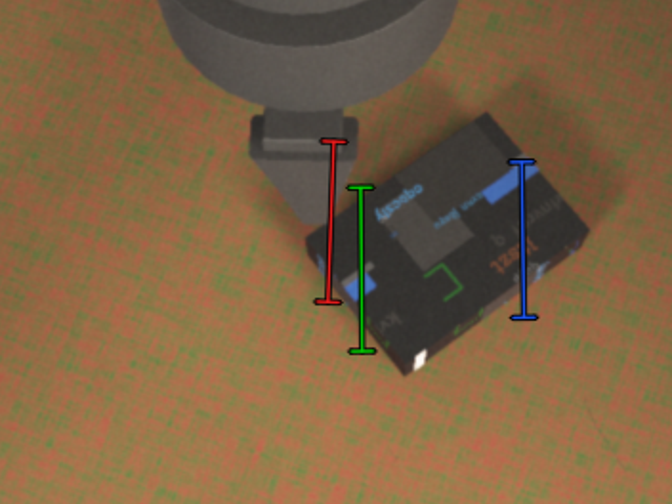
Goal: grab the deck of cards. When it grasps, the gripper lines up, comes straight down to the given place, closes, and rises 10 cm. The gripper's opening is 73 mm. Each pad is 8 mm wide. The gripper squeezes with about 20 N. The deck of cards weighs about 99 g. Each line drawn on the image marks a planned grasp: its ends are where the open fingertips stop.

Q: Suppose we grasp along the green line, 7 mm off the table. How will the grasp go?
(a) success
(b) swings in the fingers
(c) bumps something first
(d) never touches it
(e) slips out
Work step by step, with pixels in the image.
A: Open fingertips: (360, 187) and (362, 351)
Way in: clear.
The fingers overlap it by 12 mm from their tips.
They meet a corner or a slope.
That's too steep for friction to hold.
Answer: e
